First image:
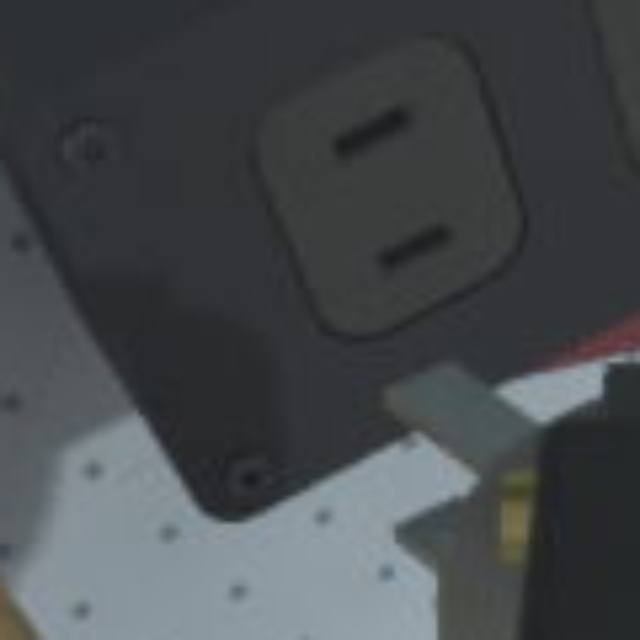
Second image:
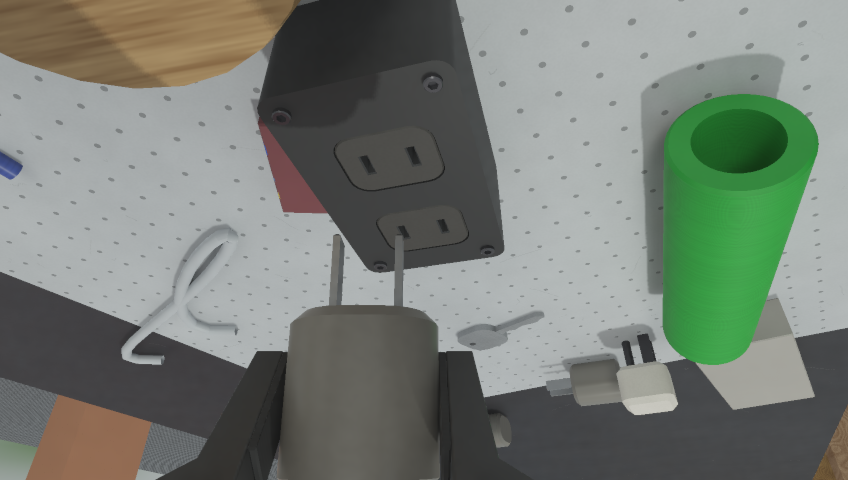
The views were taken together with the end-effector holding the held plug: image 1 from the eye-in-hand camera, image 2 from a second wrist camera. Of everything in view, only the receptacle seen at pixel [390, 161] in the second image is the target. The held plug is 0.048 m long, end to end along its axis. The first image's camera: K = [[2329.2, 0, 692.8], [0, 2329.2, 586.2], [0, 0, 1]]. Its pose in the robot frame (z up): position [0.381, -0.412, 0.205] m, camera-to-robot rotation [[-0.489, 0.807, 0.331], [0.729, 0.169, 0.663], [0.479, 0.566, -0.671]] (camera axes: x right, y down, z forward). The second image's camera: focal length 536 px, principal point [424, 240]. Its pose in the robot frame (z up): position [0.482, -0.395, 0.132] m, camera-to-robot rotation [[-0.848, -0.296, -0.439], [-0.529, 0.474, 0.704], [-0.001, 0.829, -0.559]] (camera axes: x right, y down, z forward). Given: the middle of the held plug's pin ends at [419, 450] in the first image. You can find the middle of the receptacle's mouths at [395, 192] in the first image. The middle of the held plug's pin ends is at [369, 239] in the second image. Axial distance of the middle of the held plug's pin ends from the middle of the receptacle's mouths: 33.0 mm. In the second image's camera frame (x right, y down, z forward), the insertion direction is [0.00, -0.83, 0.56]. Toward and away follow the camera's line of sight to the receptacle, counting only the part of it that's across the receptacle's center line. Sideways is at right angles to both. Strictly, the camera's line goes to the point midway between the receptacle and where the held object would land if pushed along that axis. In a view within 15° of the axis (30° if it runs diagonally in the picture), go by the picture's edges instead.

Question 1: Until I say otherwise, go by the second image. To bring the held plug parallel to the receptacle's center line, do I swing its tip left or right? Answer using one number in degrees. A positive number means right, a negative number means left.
1

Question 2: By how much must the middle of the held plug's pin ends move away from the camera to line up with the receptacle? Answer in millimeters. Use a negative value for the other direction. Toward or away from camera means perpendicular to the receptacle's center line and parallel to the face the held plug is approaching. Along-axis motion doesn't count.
12

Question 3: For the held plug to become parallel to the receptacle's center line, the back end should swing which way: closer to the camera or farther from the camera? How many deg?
Closer, 13°

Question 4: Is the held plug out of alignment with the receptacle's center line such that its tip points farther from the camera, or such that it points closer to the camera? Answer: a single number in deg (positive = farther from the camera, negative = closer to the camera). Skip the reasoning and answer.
-13

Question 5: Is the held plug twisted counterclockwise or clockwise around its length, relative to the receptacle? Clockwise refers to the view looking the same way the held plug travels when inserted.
Clockwise
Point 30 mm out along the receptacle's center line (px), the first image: [544, 363]
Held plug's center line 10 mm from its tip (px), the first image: [499, 510]
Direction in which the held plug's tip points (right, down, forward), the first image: [-0.66, -0.49, 0.57]
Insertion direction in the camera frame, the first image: [-0.48, -0.57, 0.67]
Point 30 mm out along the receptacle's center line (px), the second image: [385, 257]
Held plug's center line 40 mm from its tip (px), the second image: [361, 442]
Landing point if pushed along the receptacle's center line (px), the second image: [377, 127]
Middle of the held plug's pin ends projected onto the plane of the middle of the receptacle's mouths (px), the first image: [266, 249]
